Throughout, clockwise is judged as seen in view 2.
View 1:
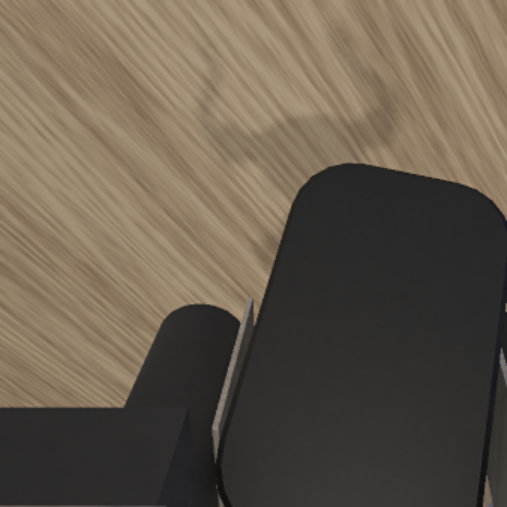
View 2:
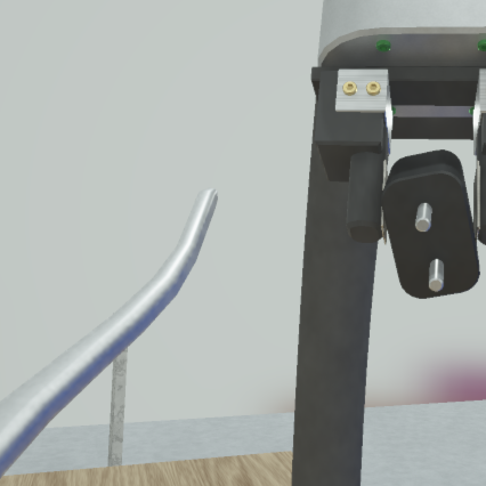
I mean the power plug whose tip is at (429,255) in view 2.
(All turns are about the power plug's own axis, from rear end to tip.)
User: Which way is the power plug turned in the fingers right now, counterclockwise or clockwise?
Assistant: counterclockwise
